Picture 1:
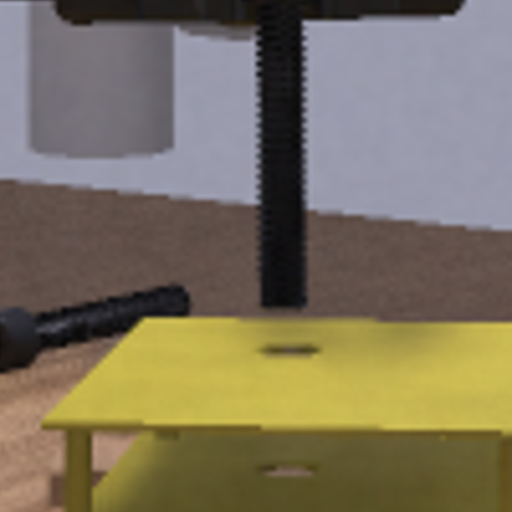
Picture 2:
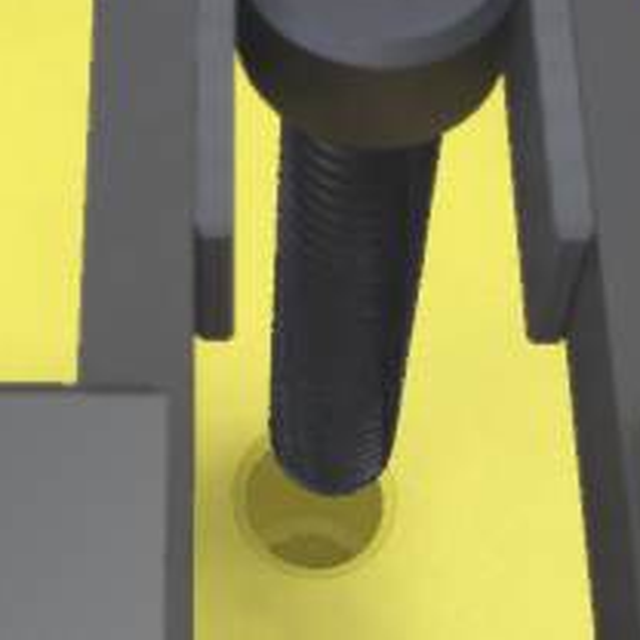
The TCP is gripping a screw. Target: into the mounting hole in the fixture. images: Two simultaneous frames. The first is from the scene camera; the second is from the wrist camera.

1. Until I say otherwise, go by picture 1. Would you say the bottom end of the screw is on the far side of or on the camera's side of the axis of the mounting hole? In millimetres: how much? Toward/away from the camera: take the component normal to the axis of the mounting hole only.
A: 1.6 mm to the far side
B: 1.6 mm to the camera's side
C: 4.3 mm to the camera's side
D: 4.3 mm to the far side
B

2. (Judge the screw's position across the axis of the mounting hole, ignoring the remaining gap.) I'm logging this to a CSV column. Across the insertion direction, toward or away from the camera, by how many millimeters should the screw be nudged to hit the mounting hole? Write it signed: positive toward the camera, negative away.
-1.6

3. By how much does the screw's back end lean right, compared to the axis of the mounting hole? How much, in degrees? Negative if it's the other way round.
-1

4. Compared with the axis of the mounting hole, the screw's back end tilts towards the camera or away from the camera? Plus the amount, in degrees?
0°

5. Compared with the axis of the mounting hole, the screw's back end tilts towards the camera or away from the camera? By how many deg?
0°
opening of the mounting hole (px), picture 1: x=288, y=349
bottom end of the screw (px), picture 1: x=283, y=306
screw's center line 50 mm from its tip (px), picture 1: x=280, y=47
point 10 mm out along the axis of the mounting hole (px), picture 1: x=288, y=297
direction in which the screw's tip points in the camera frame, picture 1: [0.01, 1.00, 0.02]
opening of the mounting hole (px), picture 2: x=314, y=497
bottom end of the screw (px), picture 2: x=331, y=437
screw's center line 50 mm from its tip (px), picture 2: x=362, y=113
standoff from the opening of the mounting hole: 8.7 mm
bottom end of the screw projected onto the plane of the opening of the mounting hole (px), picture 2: x=328, y=479
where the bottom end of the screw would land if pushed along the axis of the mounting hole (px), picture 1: x=283, y=351
